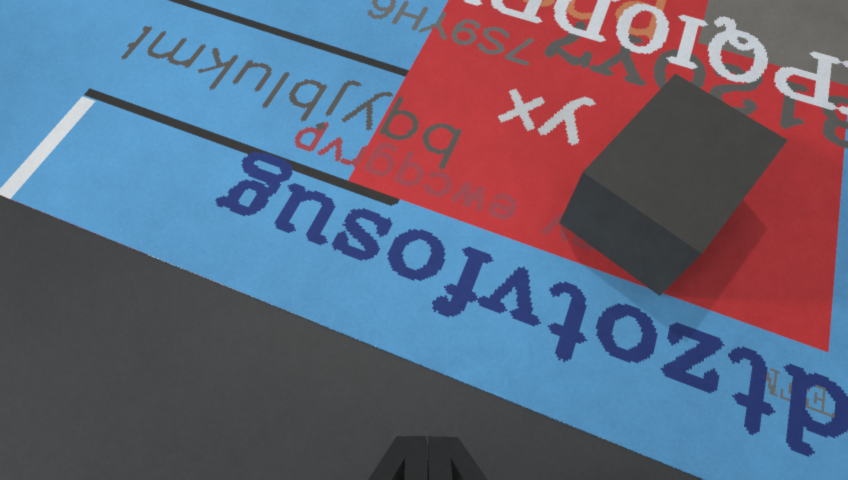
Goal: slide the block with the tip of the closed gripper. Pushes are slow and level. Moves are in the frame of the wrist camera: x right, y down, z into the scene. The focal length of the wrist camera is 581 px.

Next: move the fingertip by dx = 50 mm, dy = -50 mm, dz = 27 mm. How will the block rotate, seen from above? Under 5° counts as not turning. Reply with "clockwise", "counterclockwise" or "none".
none
